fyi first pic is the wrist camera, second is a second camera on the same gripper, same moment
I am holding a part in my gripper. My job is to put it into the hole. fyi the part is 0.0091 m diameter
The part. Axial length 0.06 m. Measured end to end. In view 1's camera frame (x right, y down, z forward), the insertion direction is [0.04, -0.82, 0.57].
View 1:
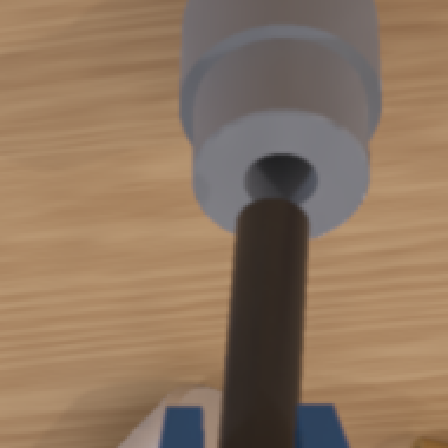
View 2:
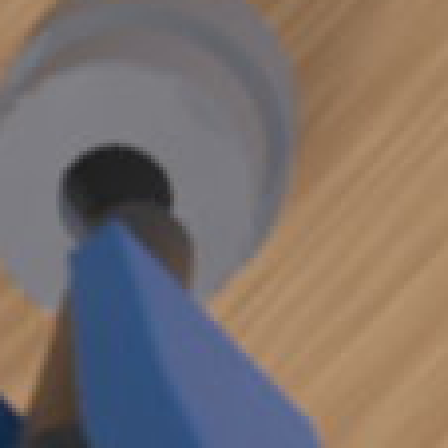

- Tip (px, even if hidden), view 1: (273, 218)
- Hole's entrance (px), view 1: (280, 181)
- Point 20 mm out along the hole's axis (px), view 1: (281, 296)
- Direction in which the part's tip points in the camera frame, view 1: [0.09, -0.82, 0.56]
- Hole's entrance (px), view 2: (115, 200)
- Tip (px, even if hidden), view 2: (137, 255)
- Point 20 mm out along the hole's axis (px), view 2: (86, 268)
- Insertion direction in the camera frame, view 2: [0.16, -0.37, 0.92]
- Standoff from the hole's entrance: 10.0 mm
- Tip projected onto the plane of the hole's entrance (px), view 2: (150, 222)
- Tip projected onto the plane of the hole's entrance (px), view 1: (272, 162)
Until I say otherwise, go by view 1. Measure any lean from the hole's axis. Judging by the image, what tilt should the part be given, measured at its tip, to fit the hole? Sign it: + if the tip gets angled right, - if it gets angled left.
-3°
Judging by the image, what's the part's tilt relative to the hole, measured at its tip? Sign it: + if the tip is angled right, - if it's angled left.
3°
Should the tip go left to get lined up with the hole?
No
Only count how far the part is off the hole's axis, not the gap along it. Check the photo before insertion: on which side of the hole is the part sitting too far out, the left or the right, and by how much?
The left, 1.0 mm
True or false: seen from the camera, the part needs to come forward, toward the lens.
False
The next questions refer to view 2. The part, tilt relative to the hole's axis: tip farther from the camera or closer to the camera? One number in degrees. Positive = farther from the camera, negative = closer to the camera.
2
